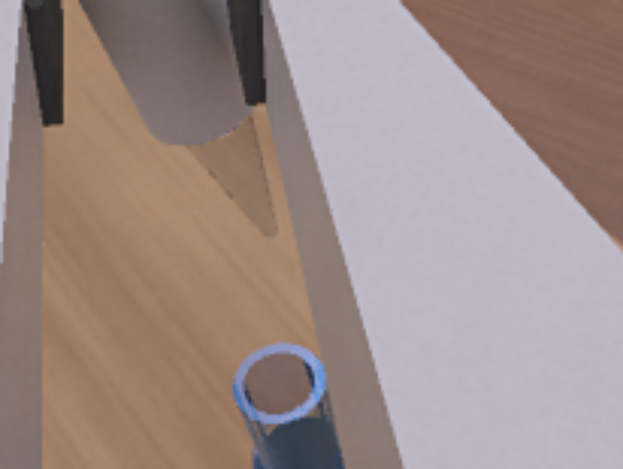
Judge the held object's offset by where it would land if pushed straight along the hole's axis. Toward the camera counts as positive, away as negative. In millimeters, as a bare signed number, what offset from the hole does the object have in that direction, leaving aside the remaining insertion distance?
-1.6

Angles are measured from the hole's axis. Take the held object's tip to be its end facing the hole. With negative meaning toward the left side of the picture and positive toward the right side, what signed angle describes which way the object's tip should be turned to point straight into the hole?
-7°

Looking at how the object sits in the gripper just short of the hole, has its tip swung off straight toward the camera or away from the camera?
Its tip has swung 10° toward the camera.

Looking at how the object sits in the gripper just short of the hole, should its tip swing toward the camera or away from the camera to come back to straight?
Its tip should swing 10° away from the camera.

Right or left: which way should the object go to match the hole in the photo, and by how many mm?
Left, 5.5 mm

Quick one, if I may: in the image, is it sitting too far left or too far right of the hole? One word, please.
right
